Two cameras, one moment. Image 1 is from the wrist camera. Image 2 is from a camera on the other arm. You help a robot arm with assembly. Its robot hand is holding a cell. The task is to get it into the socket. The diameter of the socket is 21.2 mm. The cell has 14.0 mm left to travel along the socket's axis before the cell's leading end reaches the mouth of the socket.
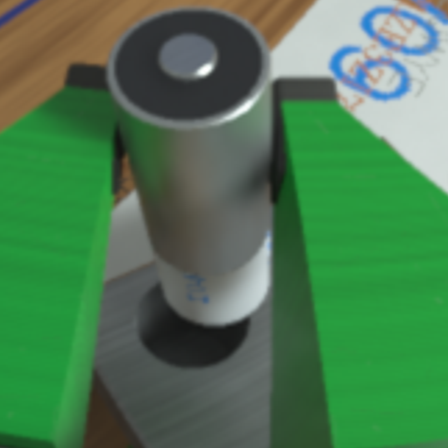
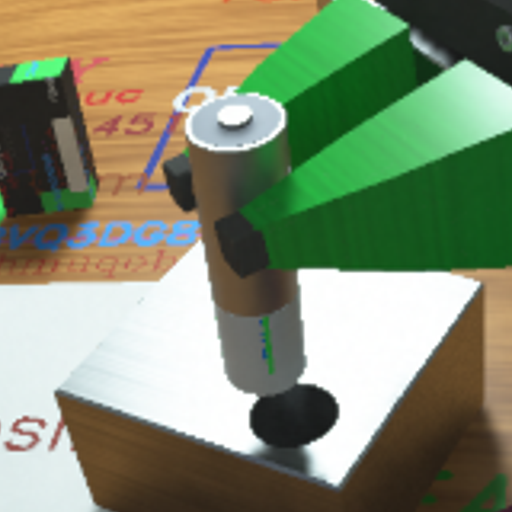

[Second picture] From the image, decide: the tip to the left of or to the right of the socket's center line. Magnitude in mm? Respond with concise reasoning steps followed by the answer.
Tip at (265, 365), socket at (293, 414)
Gap along the axis ≈ 14.0 mm
Pushed straight in, it lands at (273, 411)
Its miss has a component of 19.3 px to the left
Scale that way ≈ 4.41 px/mm
Offset = 19.3 / 4.41 = 4.4 mm
Final answer: left, 4.4 mm

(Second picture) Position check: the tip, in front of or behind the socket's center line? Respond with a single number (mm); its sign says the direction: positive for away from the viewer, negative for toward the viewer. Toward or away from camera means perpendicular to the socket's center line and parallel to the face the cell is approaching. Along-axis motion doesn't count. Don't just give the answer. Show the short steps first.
The second picture: tip at (265, 365), socket at (293, 414)
The first picture: tip at (215, 280), socket at (192, 320)
Let g be the gap along the axis, d the offset away from the second picture's camera, and s the offset to the right in the second picture
s ≈ -4.4 mm
In the second picture it looks 11.4 mm out along the axis: 0.72 g + 0.69 d + 0.01 s = 11.4
In the first picture it looks 3.2 mm across the axis (right is positive): 0.96 d - 0.29 s = 3.2
Solving: g = 14.0 mm, d = 2.0 mm
Final answer: 2.0

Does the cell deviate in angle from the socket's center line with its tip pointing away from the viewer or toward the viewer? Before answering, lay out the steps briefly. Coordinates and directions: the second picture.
If it were straight, the cell would be seen about 49° from end-on
It's seen about 43° from end-on
Its tail end leans 49 - 43 = 6° toward the viewer, so its tip points away from the viewer
Final answer: away

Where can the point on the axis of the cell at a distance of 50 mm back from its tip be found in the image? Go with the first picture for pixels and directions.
(197, 134)

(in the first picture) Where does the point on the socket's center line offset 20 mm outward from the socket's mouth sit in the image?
(196, 284)

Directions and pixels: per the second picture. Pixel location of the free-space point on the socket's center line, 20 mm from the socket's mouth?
(282, 347)

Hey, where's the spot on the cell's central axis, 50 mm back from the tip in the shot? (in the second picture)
(242, 185)

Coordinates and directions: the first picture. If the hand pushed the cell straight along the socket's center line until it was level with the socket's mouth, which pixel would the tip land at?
(211, 305)

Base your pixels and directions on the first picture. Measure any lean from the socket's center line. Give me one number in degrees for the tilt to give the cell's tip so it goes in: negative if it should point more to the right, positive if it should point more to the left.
+6°

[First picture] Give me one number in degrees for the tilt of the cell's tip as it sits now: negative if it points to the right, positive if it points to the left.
-6°
